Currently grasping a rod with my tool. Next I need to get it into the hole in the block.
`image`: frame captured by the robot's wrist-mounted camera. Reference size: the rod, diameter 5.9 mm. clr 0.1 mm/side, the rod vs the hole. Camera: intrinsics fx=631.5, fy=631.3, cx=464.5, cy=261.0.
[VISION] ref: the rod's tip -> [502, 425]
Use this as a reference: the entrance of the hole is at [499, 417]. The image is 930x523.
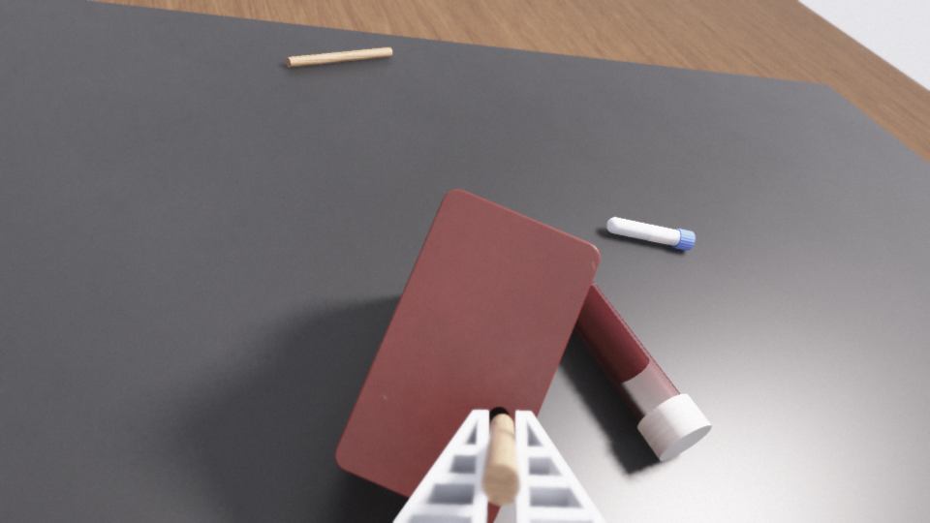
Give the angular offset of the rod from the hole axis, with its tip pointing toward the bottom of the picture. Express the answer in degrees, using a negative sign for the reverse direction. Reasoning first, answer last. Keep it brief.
Tip at [502, 425]
50 mm back along its center line: [501, 457]
If it were straight, that would be at [520, 476]
The difference has a component of 18.9 px toward the top of the picture
At about 5.6 px/mm, that's 18.9 / 5.6 = 3.4 mm
Its back end leans asin(3.4 / 50) = 4° that way, so its tip points toward the bottom of the picture
=> 4
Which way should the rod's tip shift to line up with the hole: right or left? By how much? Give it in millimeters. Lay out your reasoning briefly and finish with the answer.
Tip at [502, 425], hole at [499, 417]
Gap along the axis ≈ 12.7 mm
Pushed straight in, it lands at [499, 417]
Its miss has a component of 0.0 px right
Scale that way ≈ 3.56 px/mm
Offset = 0.0 / 3.56 = 0.0 mm
=> 0.0 mm
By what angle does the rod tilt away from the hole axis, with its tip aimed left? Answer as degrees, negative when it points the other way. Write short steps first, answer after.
Tip at [502, 425]
50 mm back along its center line: [501, 457]
If it were straight, that would be at [520, 476]
The difference has a component of 18.7 px left
At about 5.48 px/mm, that's 18.7 / 5.48 = 3.4 mm
Its back end leans asin(3.4 / 50) = 4° that way, so its tip points right
=> -4
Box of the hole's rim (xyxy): [488, 406, 509, 428]
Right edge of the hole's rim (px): [509, 417]
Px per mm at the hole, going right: 3.6
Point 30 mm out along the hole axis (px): [507, 439]
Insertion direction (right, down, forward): [-0.01, 0.08, 1.00]
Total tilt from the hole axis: 6°
